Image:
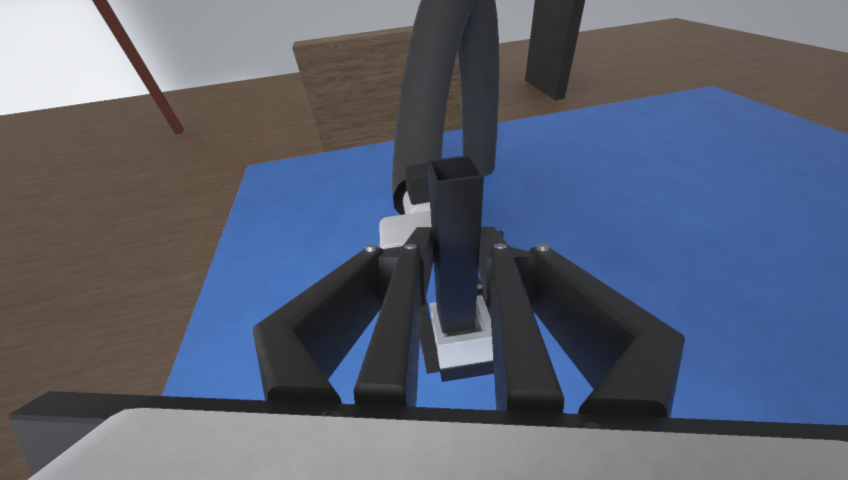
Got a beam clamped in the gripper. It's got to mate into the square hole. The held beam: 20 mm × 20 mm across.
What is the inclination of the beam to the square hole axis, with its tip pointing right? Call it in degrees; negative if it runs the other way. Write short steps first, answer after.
Tip at (455, 317)
50 mm back along its center line: (454, 257)
If it were straight, that would be at (450, 250)
The difference has a component of 3.7 px right
At about 1.94 px/mm, that's 3.7 / 1.94 = 1.9 mm
Its back end leans asin(1.9 / 50) = 2° that way, so its tip points left
Answer: -2
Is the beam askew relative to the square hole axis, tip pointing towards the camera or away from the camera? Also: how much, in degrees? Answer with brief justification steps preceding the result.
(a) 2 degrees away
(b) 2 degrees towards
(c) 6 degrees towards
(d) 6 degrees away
Tip at (455, 317)
50 mm back along its center line: (454, 257)
If it were straight, that would be at (450, 250)
The difference has a component of 6.3 px towards the camera
At about 1.15 px/mm, that's 6.3 / 1.15 = 5.5 mm
Its back end leans asin(5.5 / 50) = 6° that way, so its tip points away from the camera
Answer: d
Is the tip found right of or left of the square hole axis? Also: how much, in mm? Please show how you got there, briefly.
Tip at (455, 317), square hole at (461, 318)
Gap along the axis ≈ 1.5 mm
Pushed straight in, it lands at (455, 319)
Its miss has a component of 6.0 px left
Scale that way ≈ 1.65 px/mm
Offset = 6.0 / 1.65 = 3.6 mm
Answer: Left, 3.6 mm
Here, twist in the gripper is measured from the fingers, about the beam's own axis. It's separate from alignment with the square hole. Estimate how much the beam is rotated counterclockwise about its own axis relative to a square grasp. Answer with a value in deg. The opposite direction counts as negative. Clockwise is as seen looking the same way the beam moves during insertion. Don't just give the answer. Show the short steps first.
Across its tip, its midline runs from (439, 320) to (471, 314)
Square in the fingers, that would run from (438, 317) to (471, 317)
So it's rolled about 12° counterclockwise
Answer: 12
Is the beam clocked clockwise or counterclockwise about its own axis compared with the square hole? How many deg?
Counterclockwise, 2 degrees
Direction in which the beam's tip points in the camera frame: [0.07, 0.76, 0.64]
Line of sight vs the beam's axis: 36 degrees
